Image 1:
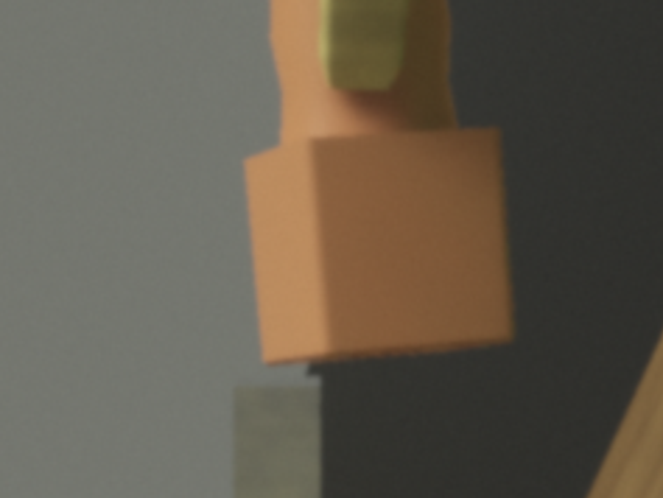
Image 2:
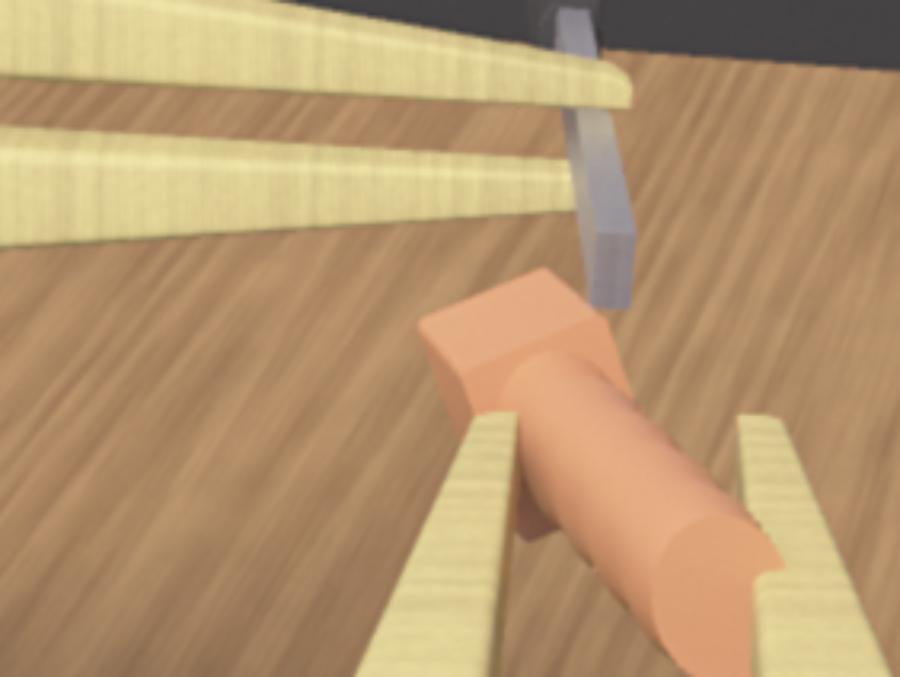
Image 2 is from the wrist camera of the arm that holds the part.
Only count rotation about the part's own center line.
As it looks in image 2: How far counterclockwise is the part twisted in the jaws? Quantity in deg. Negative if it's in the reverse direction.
+19
